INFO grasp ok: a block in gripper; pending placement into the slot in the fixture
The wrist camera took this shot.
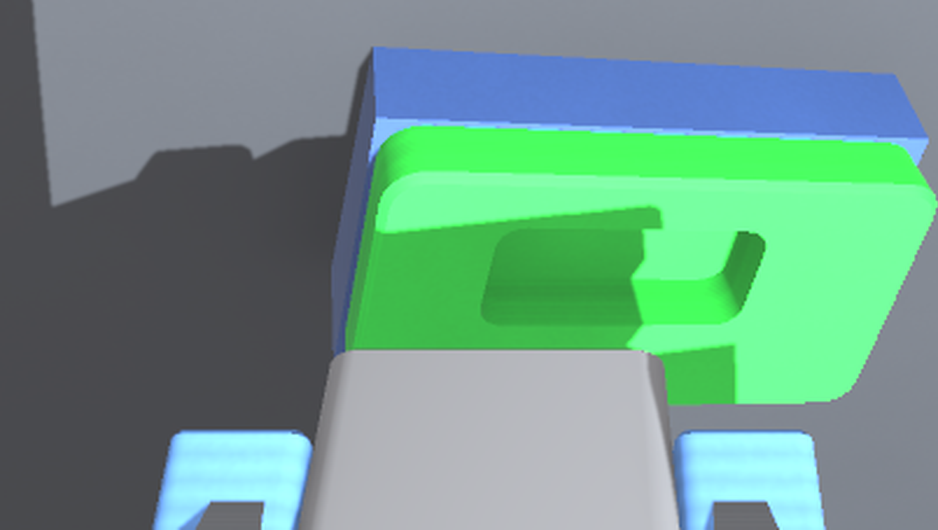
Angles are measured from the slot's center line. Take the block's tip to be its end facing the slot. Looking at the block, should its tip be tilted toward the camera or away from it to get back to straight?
toward

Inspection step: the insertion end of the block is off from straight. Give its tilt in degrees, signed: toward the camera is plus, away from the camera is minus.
-4°

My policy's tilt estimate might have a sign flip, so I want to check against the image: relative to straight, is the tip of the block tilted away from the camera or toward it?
The tip is tilted away from the camera.

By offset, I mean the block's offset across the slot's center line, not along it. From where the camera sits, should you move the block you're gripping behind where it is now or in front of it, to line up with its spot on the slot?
Behind

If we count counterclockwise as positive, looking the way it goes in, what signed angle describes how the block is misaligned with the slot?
12°

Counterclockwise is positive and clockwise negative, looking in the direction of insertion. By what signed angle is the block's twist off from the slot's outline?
+12°

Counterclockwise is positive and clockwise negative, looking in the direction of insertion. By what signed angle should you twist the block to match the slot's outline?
-12°

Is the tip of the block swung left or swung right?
It's swung right.

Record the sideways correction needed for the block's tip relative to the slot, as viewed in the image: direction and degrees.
Left, 10°

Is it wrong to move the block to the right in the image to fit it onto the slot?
No

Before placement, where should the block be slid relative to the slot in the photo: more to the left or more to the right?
It should be slid more to the right.
